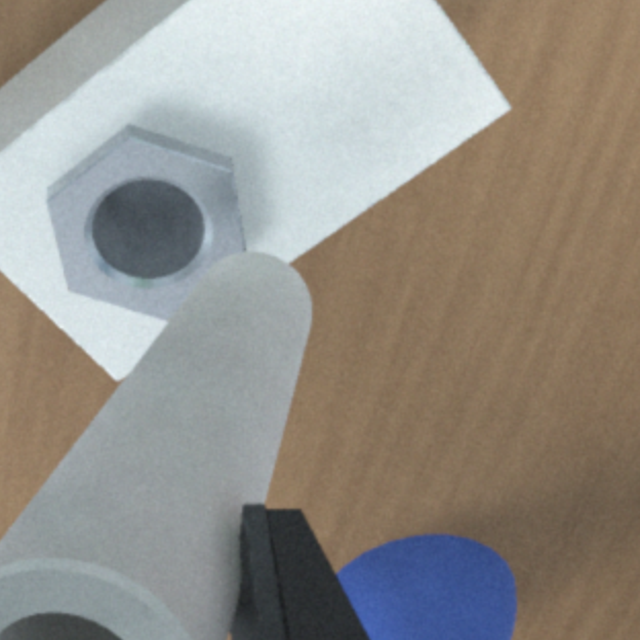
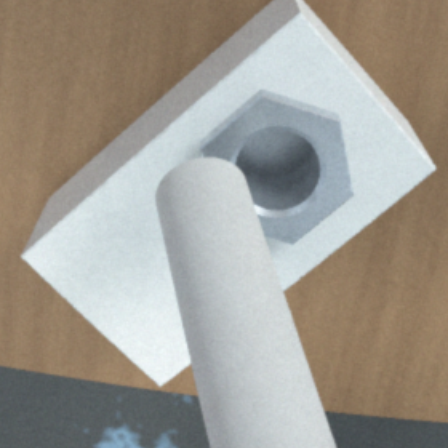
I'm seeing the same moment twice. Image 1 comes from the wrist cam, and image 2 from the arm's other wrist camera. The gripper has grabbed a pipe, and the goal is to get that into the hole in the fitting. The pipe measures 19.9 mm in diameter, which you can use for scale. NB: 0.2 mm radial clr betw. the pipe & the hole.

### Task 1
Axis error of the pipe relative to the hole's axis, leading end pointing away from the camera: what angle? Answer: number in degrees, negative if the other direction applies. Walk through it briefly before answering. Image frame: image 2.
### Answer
Leading end at (201, 194)
50 mm back along its center line: (252, 376)
If it were straight, that would be at (192, 305)
The difference has a component of 84.0 px away from the camera
At about 5.06 px/mm, that's 84.0 / 5.06 = 16.6 mm
Its rear end leans asin(16.6 / 50) = 19° that way, so its leading end points towards the camera
Answer: -19
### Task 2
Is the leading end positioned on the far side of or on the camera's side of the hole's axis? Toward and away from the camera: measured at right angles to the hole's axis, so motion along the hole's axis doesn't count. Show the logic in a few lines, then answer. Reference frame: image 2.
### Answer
Image 2: leading end at (201, 194), hole at (277, 172)
Image 1: leading end at (252, 310), hole at (148, 233)
Let g be the gap along the axis, d the offset away from image 2's camera, and s the offset to the right in image 2
s ≈ -17.2 mm
In image 2 it looks 2.4 mm out along the axis: 0.35 g + 0.93 d + 0.11 s = 2.4
In image 1 it looks 12.8 mm out along the axis: 0.48 g - 0.88 d - 0.01 s = 12.8
Solving: g = 20.6 mm, d = -3.1 mm
Answer: camera's side
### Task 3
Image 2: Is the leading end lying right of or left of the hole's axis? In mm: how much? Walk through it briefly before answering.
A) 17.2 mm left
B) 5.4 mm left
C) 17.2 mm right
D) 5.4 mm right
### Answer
Leading end at (201, 194), hole at (277, 172)
Gap along the axis ≈ 20.7 mm
Pushed straight in, it lands at (204, 162)
Its miss has a component of 73.4 px left
Scale that way ≈ 4.27 px/mm
Offset = 73.4 / 4.27 = 17.2 mm
Answer: A
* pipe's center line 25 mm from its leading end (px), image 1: (234, 347)
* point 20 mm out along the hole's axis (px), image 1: (148, 292)
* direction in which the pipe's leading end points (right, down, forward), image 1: [0.22, -0.27, 0.94]
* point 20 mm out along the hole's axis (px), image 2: (282, 204)
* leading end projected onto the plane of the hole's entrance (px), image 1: (243, 249)
